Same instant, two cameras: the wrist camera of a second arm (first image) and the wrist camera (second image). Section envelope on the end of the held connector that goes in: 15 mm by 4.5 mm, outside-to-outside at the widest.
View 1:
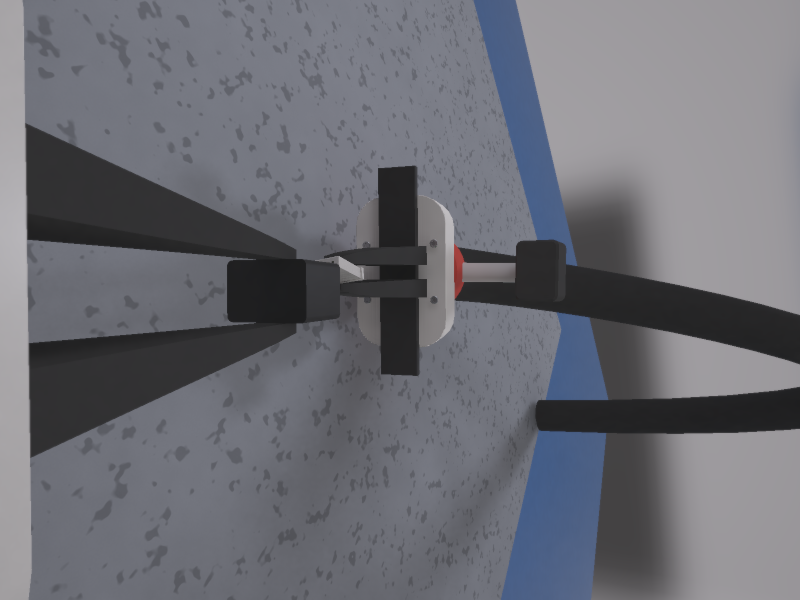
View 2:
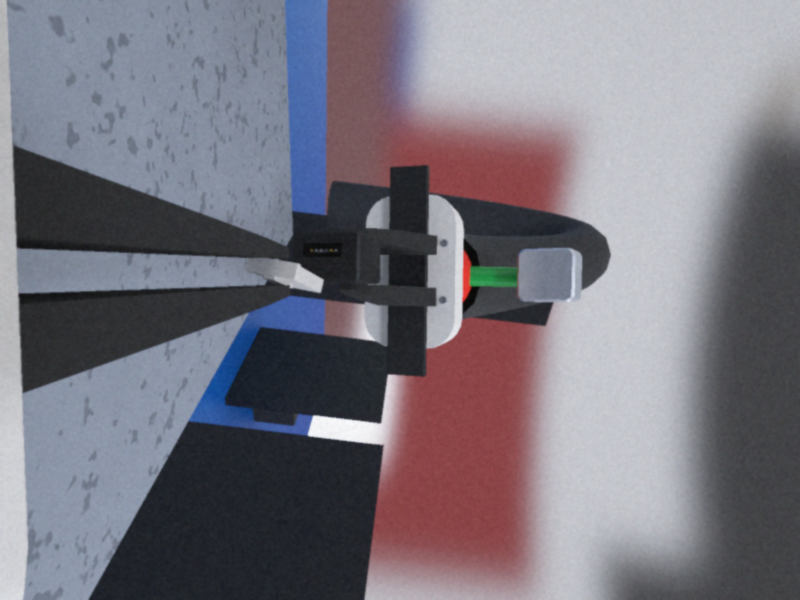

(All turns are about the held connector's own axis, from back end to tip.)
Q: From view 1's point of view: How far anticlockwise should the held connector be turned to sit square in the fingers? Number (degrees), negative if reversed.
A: -9.3
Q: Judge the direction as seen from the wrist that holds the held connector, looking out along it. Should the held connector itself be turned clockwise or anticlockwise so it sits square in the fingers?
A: anticlockwise
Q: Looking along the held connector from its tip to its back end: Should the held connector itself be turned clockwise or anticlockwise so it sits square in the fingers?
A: clockwise
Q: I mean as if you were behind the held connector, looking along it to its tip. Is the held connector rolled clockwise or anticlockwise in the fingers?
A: clockwise
